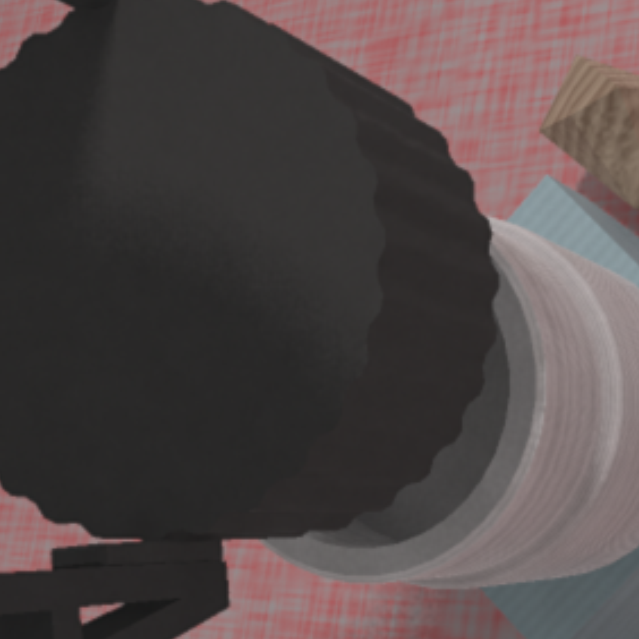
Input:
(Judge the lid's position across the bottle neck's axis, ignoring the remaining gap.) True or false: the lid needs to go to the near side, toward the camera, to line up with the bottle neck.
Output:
True
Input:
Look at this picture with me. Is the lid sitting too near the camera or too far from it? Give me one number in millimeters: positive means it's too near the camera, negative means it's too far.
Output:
-2.7 mm
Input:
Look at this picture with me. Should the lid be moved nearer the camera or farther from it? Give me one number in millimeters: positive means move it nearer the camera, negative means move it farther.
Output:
+2.7 mm
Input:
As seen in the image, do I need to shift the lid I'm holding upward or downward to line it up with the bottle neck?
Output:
downward
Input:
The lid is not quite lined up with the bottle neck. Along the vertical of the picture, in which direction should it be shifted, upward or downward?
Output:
Downward
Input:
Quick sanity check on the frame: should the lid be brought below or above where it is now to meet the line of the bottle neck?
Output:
Below
